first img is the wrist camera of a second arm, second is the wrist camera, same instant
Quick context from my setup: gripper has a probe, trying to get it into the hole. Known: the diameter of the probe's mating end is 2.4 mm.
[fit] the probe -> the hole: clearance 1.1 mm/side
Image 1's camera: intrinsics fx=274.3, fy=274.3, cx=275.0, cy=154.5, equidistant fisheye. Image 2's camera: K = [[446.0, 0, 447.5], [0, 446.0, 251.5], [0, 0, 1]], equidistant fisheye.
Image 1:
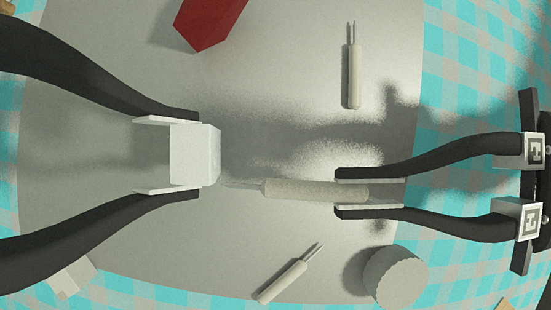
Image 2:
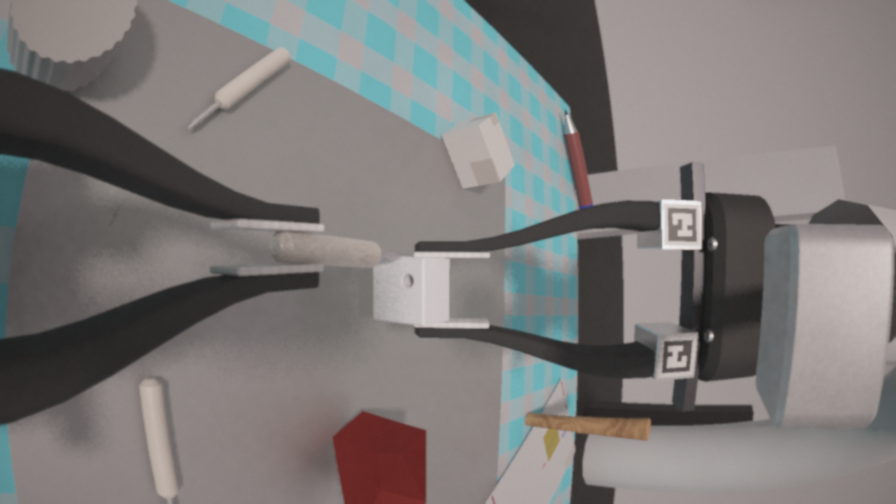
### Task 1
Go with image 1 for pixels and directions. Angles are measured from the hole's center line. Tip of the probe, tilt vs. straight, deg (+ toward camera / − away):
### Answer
-7°
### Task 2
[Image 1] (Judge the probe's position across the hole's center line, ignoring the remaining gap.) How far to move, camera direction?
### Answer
1 mm toward the camera.
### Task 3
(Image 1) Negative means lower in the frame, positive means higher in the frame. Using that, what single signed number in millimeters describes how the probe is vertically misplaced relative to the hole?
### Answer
-8 mm
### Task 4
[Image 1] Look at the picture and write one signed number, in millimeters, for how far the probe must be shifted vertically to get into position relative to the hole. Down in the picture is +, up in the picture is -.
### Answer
-8 mm
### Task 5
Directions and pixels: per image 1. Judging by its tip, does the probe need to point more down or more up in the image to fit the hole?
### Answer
down
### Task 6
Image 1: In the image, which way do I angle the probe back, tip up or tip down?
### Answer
Tip down
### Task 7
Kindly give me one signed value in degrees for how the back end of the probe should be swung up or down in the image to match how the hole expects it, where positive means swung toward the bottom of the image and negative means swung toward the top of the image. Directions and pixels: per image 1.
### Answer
-4°
